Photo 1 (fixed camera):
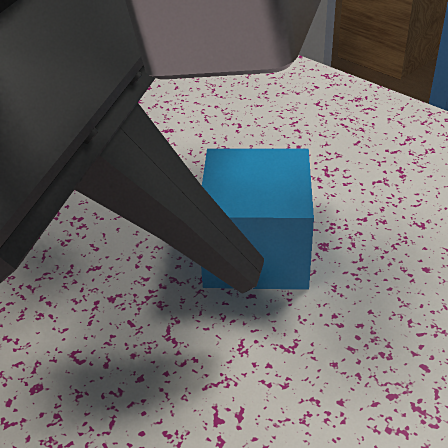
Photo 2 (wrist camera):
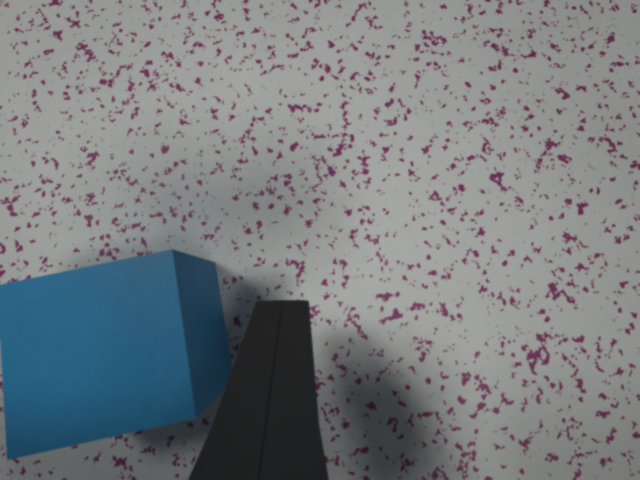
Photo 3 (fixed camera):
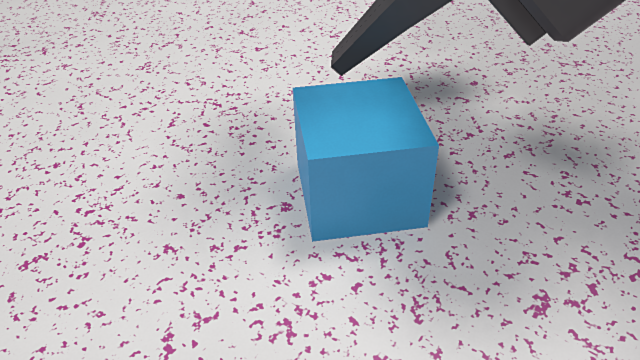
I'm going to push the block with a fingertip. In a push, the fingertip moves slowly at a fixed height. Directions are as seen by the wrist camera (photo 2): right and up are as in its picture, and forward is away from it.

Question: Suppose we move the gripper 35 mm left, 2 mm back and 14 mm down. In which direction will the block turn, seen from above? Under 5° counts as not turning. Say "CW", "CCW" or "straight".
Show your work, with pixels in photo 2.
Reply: The push goes from (283, 306) to (148, 362).
In photo 2, it goes mostly left.
The center of mass is at (133, 339). Projected to the push's height, it's at (107, 346).
The push's line passes below the center of mass.
Pushing left, below the center of mass, turns it clockwise.
Answer: CW

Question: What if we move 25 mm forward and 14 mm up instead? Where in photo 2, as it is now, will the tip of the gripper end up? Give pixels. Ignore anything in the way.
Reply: (291, 252)

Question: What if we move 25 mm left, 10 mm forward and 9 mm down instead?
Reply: (203, 330)

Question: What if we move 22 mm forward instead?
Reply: (290, 293)
